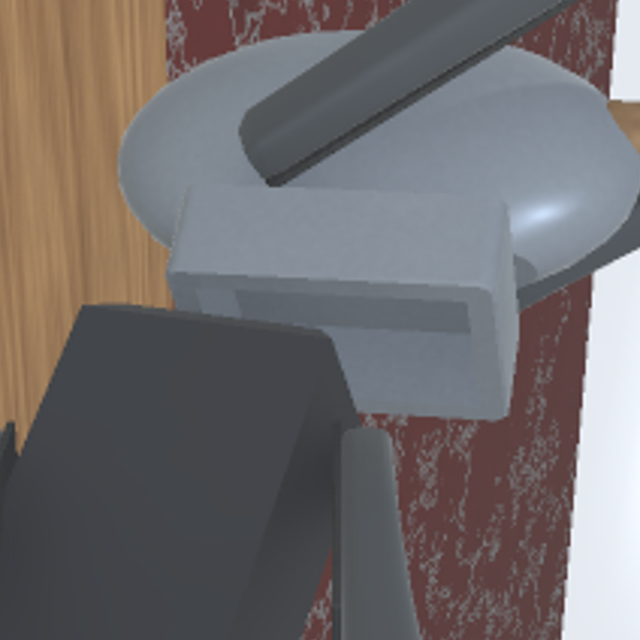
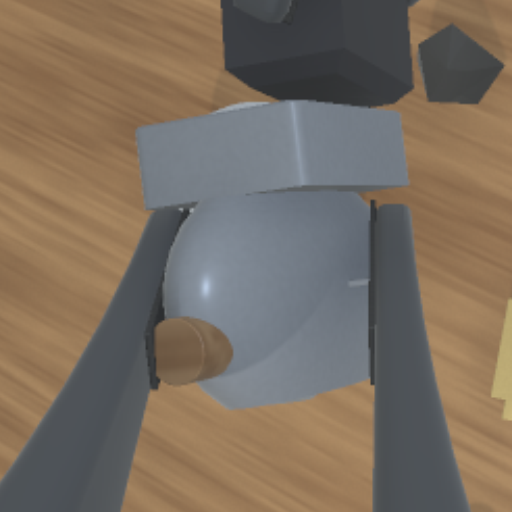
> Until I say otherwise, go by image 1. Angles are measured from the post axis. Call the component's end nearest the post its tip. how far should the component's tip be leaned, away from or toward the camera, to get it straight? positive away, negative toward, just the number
+3°
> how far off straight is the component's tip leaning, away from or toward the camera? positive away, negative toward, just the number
-3°
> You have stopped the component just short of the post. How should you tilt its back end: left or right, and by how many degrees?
Right, 7°
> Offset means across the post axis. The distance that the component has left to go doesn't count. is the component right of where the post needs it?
yes
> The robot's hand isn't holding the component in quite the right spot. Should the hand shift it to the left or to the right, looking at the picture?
It should shift it to the left.
